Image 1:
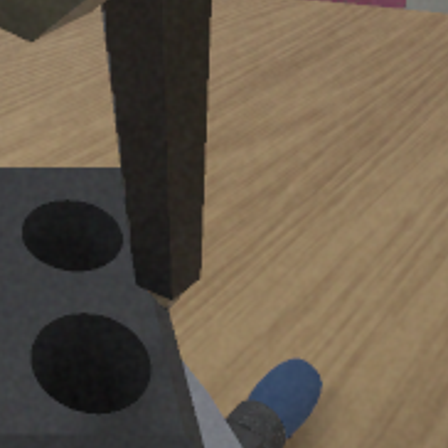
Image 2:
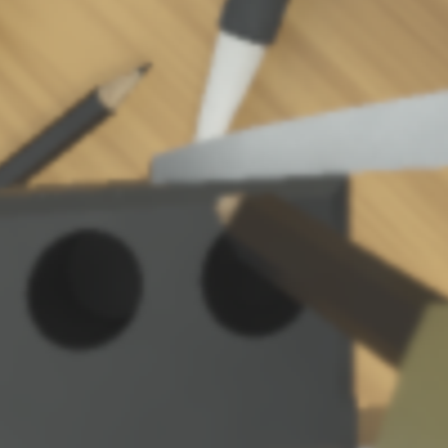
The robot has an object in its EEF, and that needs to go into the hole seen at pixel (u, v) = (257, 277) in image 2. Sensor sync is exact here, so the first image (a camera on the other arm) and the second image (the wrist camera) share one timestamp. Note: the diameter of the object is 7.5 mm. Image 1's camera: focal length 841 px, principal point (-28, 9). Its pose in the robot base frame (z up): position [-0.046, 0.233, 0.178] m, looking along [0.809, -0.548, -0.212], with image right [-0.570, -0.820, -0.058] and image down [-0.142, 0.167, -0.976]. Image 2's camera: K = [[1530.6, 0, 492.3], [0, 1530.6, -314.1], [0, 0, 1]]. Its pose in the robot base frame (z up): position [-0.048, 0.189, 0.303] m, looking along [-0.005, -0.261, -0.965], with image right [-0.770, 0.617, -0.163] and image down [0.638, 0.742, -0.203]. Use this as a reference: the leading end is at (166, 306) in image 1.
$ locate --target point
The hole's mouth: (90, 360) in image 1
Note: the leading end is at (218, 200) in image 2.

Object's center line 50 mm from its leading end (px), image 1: (155, 51)
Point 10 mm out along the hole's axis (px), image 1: (96, 296)
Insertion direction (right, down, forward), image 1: [0.00, 0.88, 0.48]
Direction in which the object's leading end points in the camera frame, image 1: [0.19, 0.62, 0.76]
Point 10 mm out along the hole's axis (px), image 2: (254, 285)
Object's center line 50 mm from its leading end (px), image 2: (404, 322)
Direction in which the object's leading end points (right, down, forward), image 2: [-0.49, 0.08, 0.87]
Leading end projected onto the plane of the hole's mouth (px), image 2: (220, 199)
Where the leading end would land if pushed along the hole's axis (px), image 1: (163, 329)
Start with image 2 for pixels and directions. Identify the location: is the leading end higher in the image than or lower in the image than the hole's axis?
Higher
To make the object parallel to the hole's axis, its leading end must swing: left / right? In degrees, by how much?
Right, 23°
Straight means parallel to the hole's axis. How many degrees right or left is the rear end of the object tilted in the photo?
23° right.
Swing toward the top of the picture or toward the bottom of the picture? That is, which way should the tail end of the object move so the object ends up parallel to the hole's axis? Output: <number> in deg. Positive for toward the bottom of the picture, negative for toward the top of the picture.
-10
